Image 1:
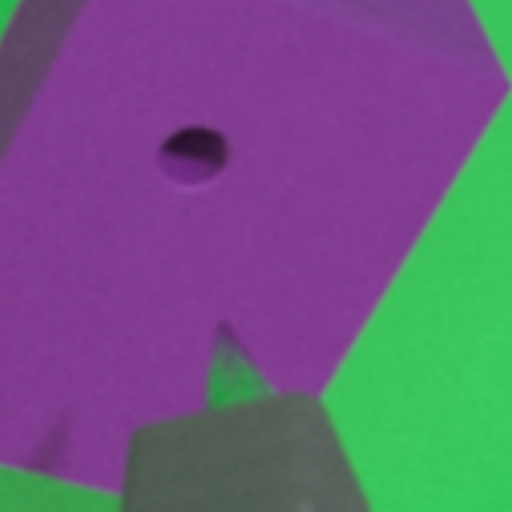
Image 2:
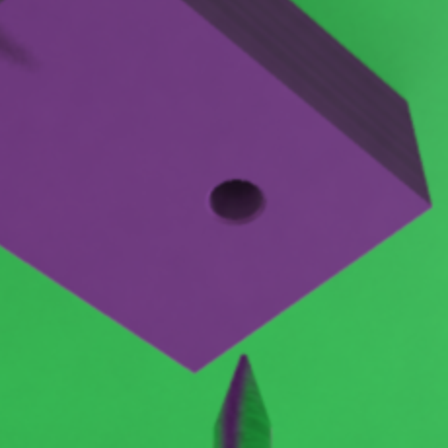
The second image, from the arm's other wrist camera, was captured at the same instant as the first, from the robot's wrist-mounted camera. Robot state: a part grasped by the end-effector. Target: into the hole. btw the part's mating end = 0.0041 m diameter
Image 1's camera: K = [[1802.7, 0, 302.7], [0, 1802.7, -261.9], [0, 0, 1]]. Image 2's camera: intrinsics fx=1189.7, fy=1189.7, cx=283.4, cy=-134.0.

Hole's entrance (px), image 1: (193, 159)
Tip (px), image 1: (222, 323)
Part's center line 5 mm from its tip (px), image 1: (235, 388)
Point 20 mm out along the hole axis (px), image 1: (235, 373)
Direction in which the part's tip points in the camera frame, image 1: [-0.18, -0.42, 0.89]
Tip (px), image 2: (243, 356)
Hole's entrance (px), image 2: (235, 202)
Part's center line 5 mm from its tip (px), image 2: (243, 415)
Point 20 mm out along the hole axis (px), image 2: (242, 404)
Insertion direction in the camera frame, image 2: [-0.06, -0.47, 0.88]
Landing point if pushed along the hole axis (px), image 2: (238, 201)
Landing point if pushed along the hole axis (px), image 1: (190, 157)
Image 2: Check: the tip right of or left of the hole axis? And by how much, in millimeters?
0 mm
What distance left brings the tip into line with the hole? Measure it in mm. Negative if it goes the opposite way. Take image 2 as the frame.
0
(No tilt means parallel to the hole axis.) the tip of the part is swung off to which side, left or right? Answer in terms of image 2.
right
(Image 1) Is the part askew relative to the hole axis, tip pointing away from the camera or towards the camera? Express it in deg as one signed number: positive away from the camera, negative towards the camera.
-3
